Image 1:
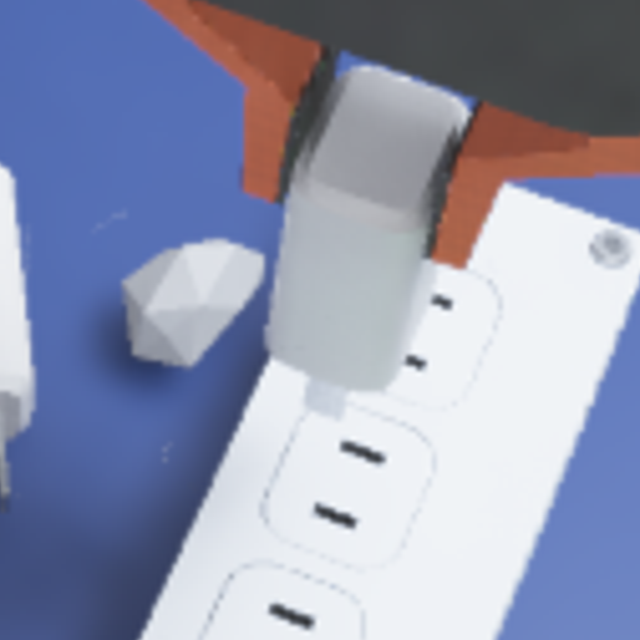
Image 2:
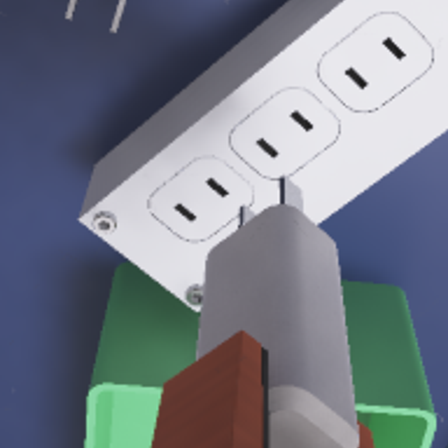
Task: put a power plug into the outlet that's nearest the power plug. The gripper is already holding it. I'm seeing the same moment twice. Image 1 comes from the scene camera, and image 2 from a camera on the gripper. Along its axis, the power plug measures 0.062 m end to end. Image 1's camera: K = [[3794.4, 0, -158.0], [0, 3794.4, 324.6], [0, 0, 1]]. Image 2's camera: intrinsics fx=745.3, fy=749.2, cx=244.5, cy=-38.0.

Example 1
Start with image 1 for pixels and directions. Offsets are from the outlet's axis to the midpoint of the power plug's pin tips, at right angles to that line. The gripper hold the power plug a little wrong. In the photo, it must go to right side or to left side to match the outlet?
Right side
